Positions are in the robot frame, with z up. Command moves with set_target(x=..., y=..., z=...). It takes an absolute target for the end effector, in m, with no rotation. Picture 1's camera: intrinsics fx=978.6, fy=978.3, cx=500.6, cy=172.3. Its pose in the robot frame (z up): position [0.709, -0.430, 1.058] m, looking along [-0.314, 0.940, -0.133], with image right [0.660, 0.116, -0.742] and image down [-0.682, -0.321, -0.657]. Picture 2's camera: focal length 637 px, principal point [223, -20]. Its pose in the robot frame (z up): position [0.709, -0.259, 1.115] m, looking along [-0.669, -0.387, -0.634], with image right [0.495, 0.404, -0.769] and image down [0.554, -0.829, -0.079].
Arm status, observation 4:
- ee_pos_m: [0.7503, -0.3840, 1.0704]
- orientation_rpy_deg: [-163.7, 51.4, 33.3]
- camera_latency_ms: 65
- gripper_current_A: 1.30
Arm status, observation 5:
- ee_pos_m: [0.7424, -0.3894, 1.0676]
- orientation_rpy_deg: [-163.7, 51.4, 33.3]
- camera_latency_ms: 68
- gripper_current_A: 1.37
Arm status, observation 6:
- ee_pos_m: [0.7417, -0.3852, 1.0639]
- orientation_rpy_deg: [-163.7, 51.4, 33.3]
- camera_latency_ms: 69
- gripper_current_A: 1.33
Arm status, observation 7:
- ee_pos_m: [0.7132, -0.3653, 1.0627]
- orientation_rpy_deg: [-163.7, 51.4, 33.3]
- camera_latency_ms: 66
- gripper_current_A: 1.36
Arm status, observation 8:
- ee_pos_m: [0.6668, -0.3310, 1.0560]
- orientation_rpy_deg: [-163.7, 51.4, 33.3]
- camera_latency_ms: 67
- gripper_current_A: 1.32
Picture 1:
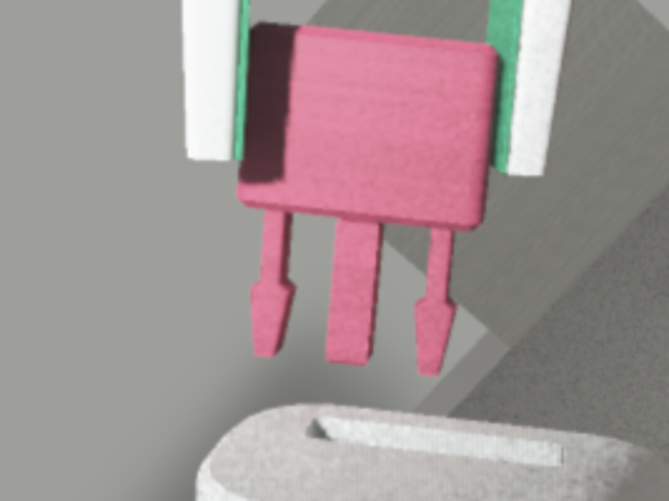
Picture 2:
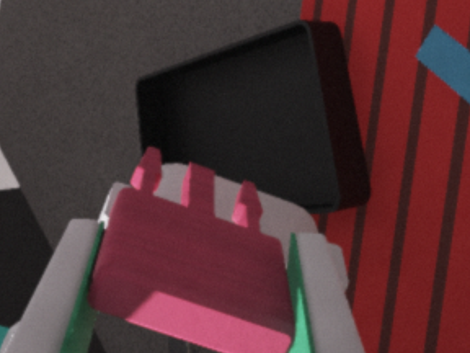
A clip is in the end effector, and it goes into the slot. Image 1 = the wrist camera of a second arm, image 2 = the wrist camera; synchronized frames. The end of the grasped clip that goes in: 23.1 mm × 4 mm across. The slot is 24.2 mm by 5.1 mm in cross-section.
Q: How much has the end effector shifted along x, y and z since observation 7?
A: [-0.0464, 0.0343, -0.0067]
